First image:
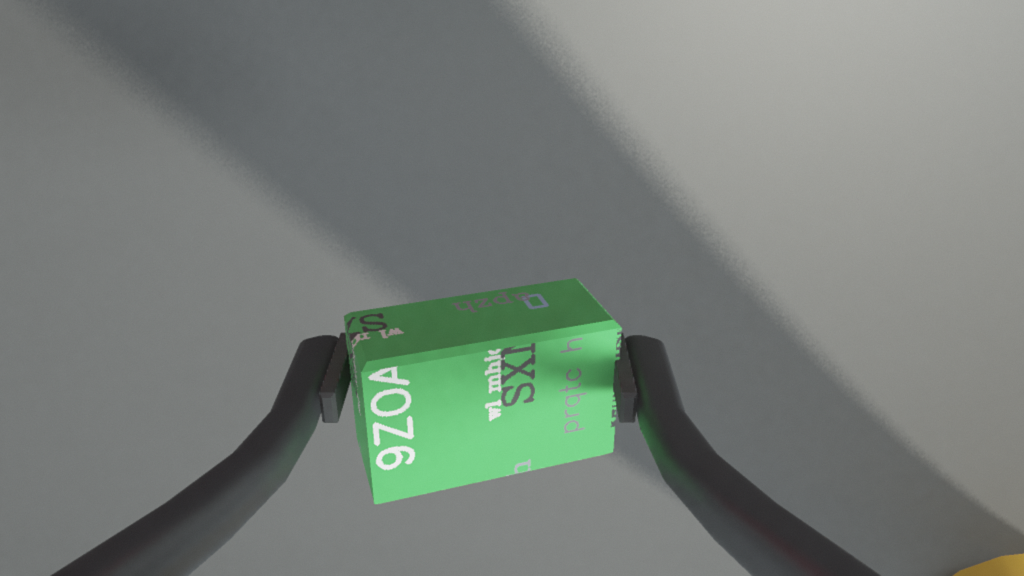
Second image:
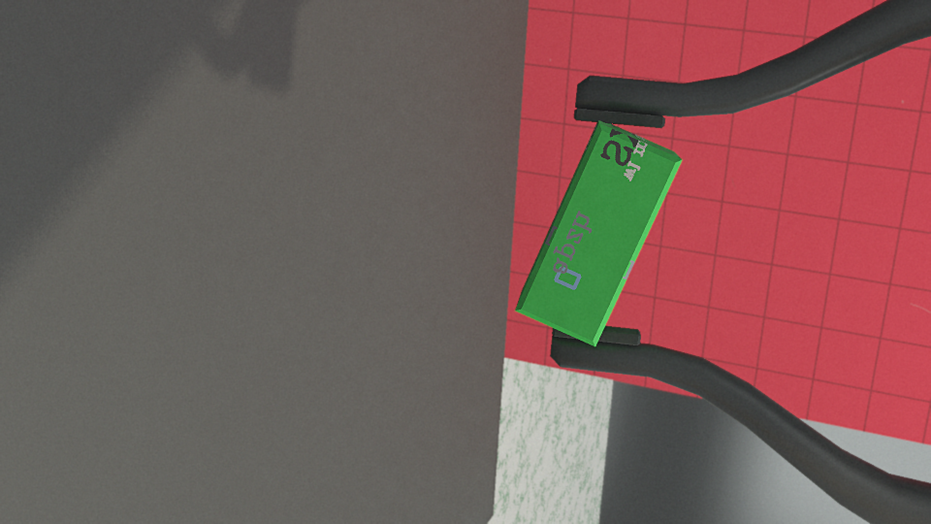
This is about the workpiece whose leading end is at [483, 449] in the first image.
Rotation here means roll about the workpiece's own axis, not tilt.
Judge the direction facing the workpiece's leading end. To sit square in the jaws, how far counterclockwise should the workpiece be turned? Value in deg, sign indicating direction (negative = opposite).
18
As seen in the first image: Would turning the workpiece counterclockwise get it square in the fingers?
No
